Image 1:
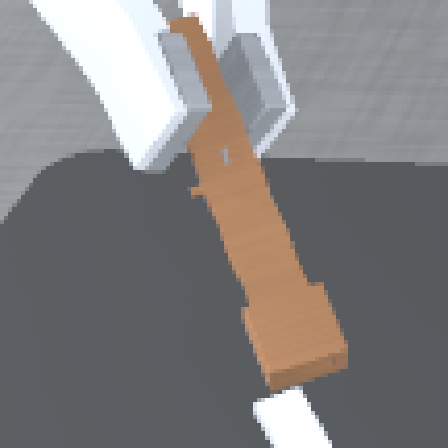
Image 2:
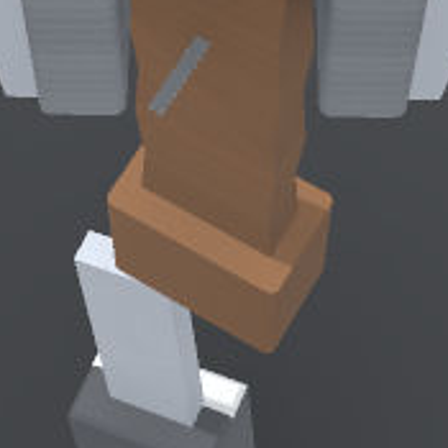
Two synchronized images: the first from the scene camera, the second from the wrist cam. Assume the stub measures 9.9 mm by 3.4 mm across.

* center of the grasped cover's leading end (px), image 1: (309, 370)
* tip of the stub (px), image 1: (276, 398)
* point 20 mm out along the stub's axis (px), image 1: (231, 318)
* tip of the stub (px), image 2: (127, 260)
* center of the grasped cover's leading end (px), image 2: (219, 265)
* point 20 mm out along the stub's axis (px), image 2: (104, 153)
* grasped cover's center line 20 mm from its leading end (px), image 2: (219, 176)
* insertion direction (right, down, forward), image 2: [0.07, 0.59, 0.80]
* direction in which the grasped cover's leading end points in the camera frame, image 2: [0.01, 0.51, 0.86]
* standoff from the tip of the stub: 3.6 mm
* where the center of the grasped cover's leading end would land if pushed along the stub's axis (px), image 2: (221, 283)
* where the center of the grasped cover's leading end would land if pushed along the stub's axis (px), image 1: (317, 385)
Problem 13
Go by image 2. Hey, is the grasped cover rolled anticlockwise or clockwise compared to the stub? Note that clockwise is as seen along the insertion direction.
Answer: clockwise
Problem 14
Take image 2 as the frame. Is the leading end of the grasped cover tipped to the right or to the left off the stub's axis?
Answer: left
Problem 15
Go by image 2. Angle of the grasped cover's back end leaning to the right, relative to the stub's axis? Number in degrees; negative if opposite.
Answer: 3
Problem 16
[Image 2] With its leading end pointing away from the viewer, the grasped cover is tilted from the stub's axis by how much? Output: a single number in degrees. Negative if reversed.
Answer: 6
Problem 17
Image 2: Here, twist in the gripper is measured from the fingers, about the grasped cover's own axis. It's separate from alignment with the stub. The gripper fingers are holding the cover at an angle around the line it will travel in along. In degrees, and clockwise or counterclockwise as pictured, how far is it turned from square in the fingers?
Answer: 30 degrees, clockwise
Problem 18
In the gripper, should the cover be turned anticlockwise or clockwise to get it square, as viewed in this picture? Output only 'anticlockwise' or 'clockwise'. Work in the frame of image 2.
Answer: anticlockwise
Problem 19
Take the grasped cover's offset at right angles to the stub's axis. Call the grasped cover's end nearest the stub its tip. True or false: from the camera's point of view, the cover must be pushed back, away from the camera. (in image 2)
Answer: True
